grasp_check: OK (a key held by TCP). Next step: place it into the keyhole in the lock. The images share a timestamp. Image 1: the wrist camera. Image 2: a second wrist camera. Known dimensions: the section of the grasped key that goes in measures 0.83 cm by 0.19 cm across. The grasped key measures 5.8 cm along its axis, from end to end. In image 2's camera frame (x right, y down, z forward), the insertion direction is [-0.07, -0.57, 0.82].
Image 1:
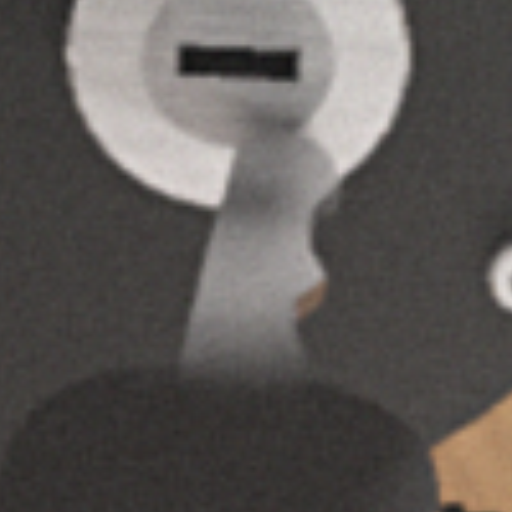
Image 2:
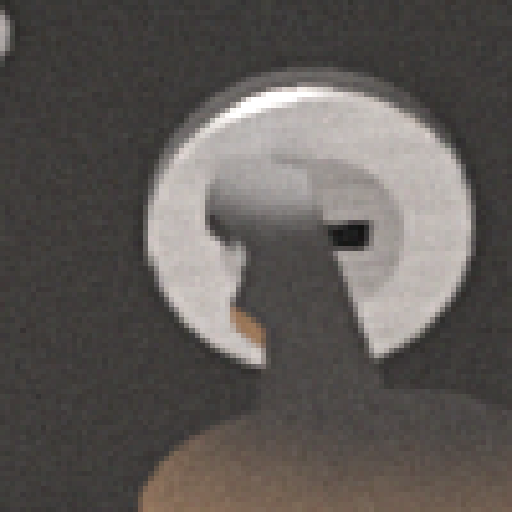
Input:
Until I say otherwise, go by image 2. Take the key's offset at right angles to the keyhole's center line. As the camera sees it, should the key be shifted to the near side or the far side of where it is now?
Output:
the far side
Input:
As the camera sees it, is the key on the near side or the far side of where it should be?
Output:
the near side
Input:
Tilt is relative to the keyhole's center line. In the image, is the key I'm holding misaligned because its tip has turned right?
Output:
No
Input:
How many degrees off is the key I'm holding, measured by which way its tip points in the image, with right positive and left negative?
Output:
-7°
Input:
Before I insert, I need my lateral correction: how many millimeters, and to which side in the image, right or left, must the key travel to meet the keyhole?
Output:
4.7 mm, right
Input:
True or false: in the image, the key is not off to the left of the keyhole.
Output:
False
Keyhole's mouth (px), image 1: (238, 62)
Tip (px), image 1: (294, 147)
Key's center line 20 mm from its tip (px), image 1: (265, 283)
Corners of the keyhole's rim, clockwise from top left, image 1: (177, 43), (301, 49), (298, 81), (175, 75)
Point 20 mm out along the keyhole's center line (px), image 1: (238, 194)
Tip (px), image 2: (245, 170)
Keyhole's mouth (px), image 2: (312, 239)
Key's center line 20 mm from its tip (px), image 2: (288, 308)
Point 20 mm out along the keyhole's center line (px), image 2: (327, 385)
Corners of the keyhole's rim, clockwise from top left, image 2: (252, 229), (369, 218), (371, 248), (255, 259)
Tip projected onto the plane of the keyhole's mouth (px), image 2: (245, 168)
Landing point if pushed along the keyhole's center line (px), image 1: (294, 145)
